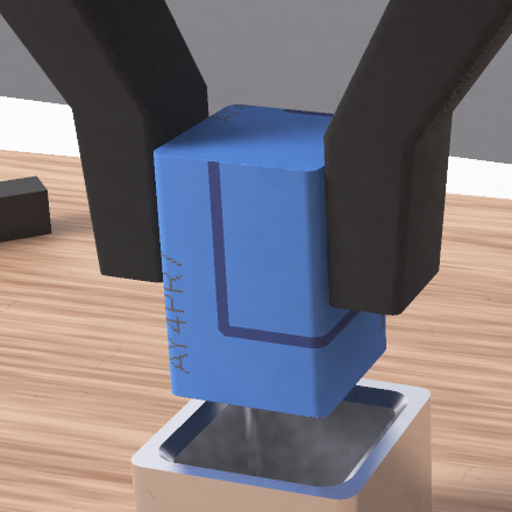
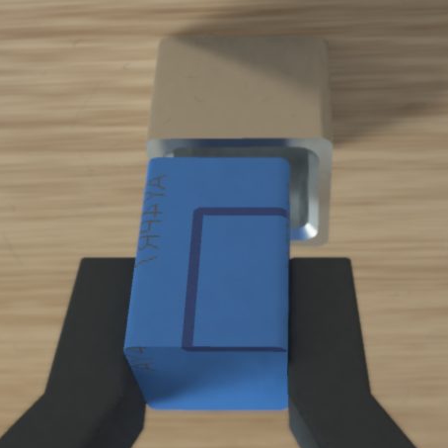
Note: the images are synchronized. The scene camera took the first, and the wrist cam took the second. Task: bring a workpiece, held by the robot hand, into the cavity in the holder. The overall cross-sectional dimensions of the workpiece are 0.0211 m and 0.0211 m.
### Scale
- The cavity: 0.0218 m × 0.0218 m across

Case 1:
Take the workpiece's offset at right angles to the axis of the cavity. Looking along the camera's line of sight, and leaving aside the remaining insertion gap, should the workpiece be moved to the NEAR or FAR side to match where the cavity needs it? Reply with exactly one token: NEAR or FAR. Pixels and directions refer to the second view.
FAR
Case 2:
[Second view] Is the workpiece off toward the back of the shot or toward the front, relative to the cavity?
Toward the front
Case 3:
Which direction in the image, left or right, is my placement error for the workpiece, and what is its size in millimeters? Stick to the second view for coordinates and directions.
Left, 3.4 mm
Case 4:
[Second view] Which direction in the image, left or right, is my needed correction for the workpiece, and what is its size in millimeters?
Right, 3.4 mm
